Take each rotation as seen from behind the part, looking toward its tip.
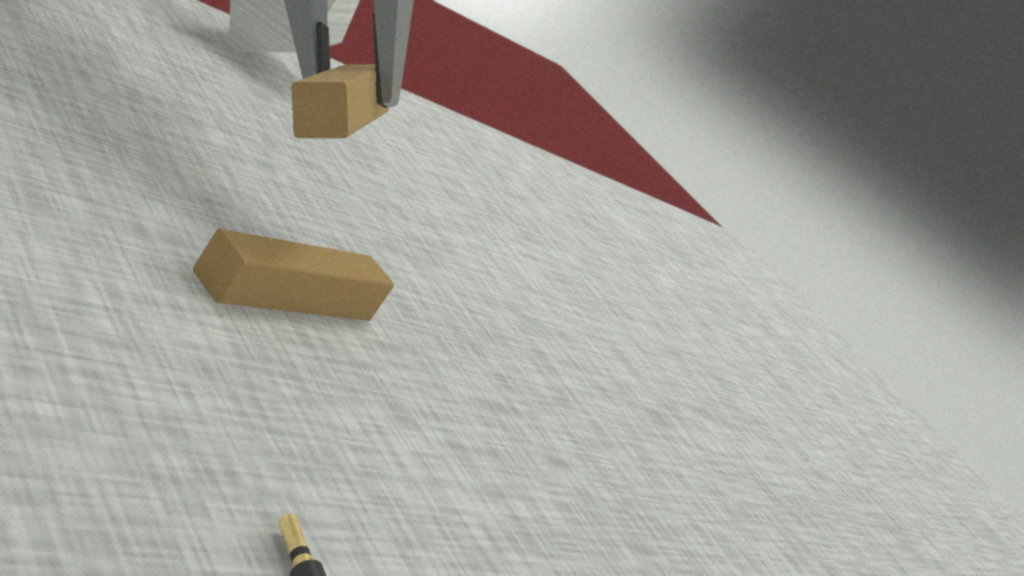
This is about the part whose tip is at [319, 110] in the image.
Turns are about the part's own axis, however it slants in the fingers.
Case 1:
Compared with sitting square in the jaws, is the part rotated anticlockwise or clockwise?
Anticlockwise
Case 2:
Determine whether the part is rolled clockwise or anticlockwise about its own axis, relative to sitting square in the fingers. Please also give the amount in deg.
Anticlockwise, 8°
